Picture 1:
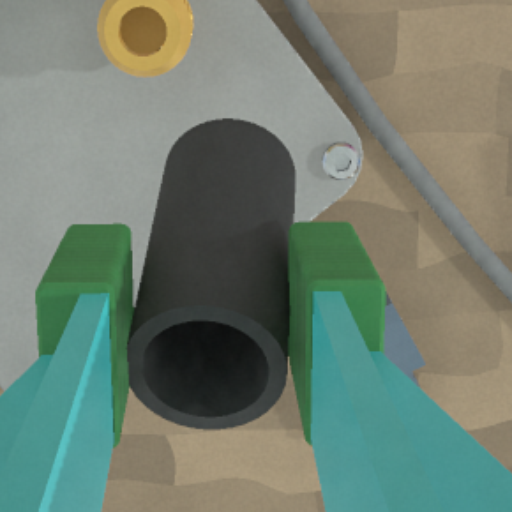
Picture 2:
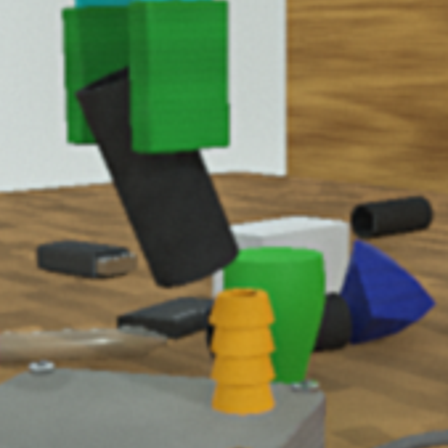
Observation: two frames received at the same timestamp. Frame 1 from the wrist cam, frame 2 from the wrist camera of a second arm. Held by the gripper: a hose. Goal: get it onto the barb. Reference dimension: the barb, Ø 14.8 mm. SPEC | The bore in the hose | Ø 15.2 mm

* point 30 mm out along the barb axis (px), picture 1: (129, 46)
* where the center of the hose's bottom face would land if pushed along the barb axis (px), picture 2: (198, 313)
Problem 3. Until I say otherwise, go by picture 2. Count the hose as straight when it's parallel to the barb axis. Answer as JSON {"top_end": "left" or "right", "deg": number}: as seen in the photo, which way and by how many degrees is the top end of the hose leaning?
{"top_end": "left", "deg": 20}
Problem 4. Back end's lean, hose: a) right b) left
b
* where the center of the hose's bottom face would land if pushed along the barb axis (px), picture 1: (228, 164)
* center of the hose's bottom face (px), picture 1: (230, 175)
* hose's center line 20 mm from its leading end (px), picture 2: (162, 182)
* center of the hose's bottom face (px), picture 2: (198, 267)
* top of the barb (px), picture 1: (142, 31)
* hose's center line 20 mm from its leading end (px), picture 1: (220, 254)
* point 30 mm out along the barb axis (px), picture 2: (240, 163)
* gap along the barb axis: 1.00 cm
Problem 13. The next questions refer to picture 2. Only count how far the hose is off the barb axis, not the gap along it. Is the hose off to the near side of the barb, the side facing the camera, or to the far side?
near
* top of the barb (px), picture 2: (241, 293)
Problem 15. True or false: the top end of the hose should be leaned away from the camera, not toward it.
True
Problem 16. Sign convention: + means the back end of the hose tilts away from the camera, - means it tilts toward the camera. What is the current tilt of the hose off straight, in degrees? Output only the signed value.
-8
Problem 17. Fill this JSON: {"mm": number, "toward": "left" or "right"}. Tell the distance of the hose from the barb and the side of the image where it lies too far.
{"mm": 9.6, "toward": "left"}
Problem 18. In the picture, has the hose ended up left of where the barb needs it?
Yes
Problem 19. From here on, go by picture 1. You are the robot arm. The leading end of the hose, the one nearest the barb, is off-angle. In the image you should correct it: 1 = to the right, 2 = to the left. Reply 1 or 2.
2
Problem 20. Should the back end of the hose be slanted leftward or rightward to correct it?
It should be slanted rightward.
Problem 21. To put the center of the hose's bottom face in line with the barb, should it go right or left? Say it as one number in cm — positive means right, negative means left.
-1.30
